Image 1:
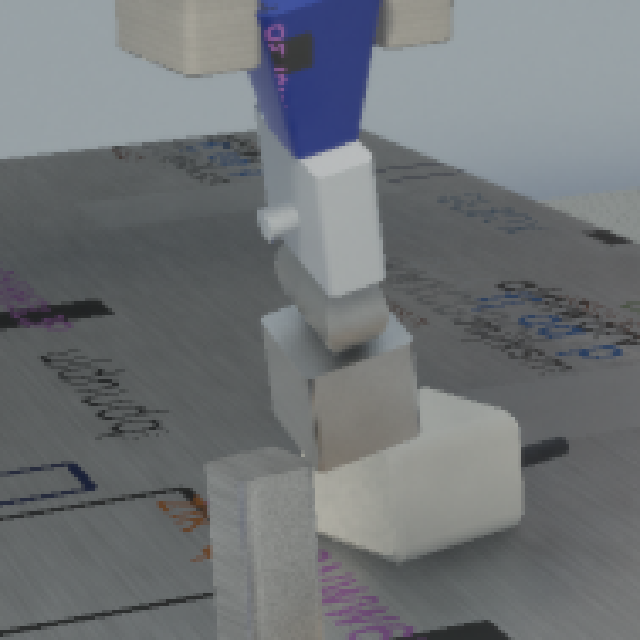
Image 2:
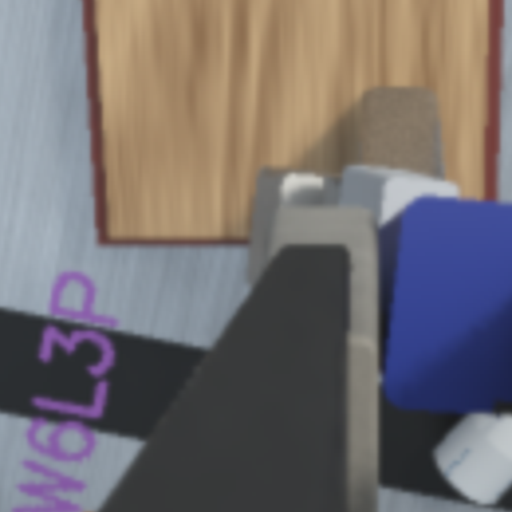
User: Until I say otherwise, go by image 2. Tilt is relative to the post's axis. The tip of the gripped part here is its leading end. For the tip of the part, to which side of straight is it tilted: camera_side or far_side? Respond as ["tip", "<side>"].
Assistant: ["tip", "far_side"]
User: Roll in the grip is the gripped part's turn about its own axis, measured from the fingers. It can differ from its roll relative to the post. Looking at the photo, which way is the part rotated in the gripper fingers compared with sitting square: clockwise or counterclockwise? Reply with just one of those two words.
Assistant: clockwise
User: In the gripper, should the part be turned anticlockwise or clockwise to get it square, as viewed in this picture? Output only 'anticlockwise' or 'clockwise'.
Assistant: anticlockwise
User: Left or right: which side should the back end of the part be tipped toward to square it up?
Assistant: Left
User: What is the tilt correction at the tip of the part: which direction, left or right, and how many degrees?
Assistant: Right, 14°
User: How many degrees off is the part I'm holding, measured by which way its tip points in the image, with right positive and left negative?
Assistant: -14°
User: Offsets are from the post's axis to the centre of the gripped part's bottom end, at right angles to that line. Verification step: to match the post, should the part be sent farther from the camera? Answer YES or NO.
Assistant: YES
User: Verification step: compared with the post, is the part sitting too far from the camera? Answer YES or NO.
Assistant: NO
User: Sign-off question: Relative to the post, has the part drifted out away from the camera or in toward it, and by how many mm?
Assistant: In toward the camera, 4 mm
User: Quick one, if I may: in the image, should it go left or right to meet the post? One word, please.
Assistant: right
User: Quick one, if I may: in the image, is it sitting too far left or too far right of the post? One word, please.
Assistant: left
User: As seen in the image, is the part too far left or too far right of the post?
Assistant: Too far left
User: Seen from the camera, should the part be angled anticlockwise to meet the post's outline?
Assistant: Yes
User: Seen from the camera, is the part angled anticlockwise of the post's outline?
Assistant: No
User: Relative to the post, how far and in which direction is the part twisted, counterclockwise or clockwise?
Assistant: It's twisted 9° clockwise.
